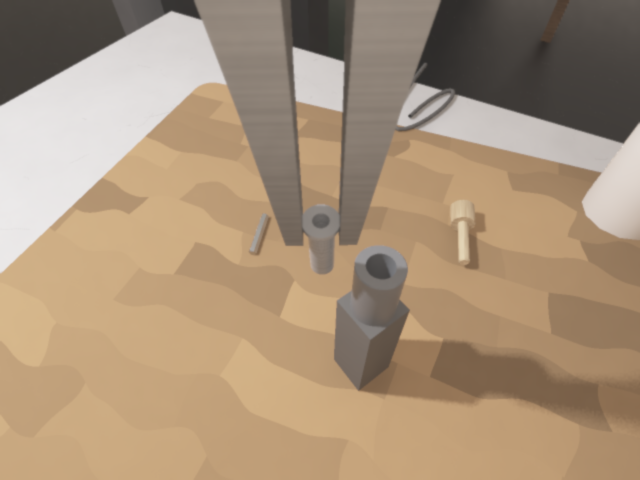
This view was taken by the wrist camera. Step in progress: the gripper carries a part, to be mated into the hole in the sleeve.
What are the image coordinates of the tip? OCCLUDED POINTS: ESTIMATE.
[322, 263]
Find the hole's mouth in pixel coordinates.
[381, 266]
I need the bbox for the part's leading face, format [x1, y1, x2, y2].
[310, 253, 334, 274]
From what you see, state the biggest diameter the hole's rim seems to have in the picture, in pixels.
31 px
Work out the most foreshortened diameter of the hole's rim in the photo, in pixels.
25 px
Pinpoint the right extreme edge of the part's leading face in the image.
[334, 264]
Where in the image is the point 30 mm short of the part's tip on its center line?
[320, 221]
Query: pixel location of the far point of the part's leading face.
[323, 253]
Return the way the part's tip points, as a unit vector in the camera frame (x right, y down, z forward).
[0.02, 0.48, 0.88]
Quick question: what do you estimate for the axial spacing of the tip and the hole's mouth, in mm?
1.8 mm
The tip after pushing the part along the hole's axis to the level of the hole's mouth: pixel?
[322, 266]
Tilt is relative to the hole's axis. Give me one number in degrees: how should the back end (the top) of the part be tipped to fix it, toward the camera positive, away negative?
-8.3°
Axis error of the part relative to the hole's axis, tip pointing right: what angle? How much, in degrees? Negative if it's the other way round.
-0.6
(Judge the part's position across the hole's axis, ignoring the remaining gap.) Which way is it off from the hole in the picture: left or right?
Left
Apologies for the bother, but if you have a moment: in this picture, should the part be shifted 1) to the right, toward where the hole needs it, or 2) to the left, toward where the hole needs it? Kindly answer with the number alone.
1
